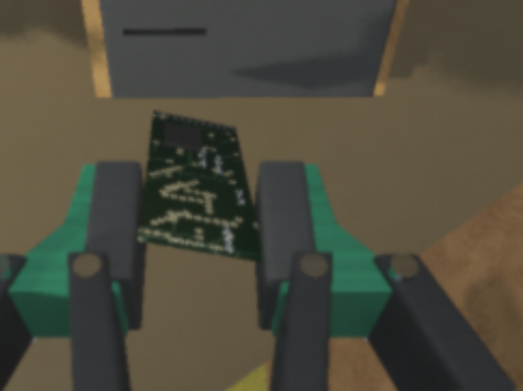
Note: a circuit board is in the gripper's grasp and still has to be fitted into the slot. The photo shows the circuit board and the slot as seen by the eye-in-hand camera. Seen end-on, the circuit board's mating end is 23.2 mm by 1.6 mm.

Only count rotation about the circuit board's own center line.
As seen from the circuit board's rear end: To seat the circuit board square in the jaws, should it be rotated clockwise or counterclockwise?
Counterclockwise
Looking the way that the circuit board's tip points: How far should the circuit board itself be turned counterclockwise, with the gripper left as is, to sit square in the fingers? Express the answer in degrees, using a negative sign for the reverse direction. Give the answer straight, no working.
13
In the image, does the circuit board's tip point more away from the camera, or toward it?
Away
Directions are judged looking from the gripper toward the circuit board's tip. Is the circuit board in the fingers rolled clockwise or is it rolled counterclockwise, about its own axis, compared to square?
Clockwise
